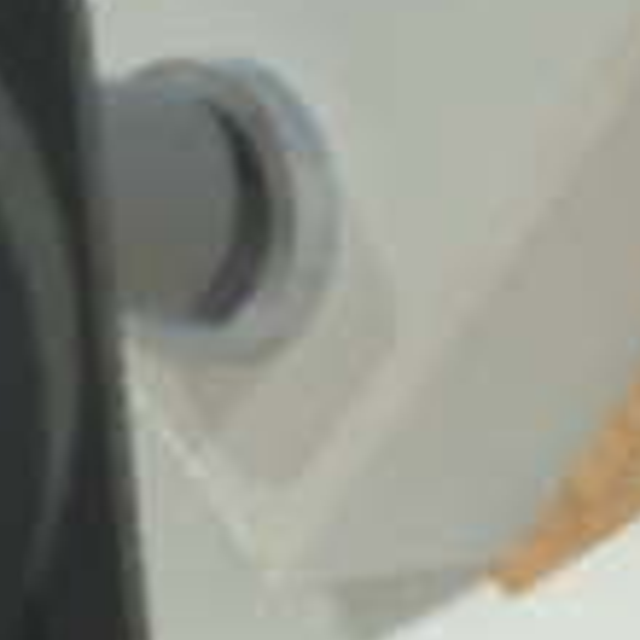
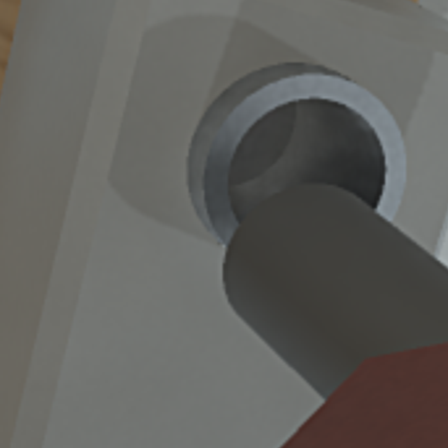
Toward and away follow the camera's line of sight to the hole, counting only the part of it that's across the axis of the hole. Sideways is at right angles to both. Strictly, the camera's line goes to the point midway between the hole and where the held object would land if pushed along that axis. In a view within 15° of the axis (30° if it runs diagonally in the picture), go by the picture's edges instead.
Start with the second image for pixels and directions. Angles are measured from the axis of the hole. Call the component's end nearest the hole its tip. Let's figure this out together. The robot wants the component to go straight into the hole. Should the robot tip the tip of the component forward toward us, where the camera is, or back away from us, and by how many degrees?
Back away from us, 3.7 degrees.

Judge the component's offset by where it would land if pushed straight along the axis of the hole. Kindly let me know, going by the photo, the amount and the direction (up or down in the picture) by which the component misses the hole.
Down, 5.5 mm
